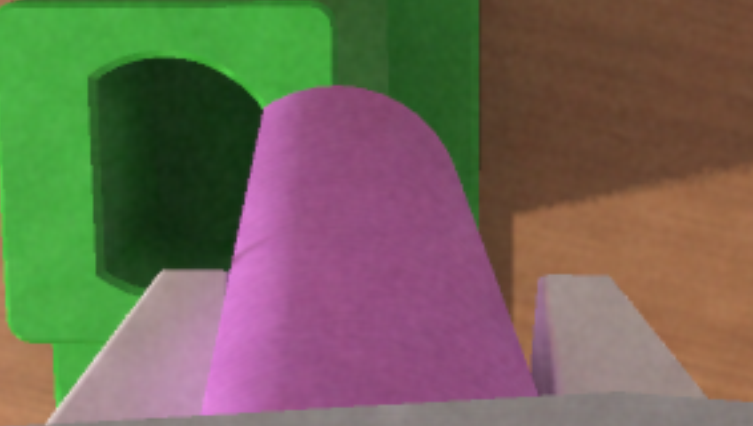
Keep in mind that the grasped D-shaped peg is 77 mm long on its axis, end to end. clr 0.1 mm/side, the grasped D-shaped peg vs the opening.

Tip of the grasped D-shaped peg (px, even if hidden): (335, 210)
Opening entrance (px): (166, 177)
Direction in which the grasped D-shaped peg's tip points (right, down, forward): [-0.01, -0.26, 0.97]
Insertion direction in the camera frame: [0.11, -0.25, 0.96]
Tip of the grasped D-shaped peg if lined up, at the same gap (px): (137, 202)
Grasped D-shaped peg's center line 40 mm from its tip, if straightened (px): (232, 364)
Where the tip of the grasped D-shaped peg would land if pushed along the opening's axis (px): (352, 185)

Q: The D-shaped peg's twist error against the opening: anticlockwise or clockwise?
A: The twist error is clockwise.

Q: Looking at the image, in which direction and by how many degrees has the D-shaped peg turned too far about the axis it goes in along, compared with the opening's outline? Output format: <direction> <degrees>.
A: clockwise 2

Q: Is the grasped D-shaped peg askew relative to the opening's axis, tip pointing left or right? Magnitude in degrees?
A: Left, 7°

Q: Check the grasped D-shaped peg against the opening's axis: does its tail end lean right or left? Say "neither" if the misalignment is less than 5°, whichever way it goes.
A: Right
